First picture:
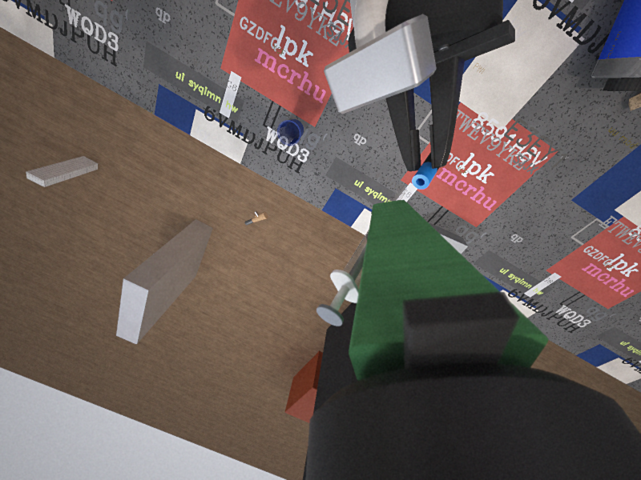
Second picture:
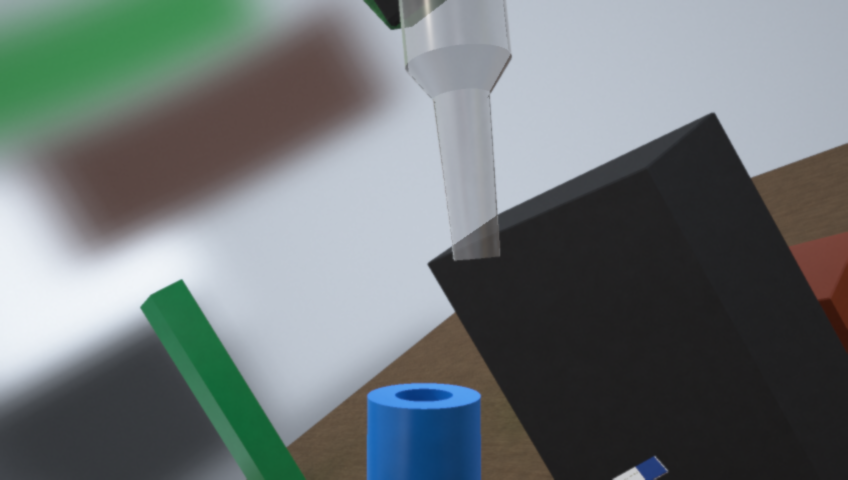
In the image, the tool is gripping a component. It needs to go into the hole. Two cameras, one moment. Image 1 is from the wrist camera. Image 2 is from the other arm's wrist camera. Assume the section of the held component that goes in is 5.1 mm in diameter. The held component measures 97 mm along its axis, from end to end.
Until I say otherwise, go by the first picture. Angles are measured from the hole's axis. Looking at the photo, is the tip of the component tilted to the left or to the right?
To the left.
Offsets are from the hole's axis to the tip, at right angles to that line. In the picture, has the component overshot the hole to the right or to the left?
It has overshot to the left.
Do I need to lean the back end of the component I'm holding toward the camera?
No.
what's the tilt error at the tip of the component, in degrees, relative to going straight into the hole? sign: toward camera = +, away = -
-5°
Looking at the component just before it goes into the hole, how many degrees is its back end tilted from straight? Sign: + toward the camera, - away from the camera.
+5°
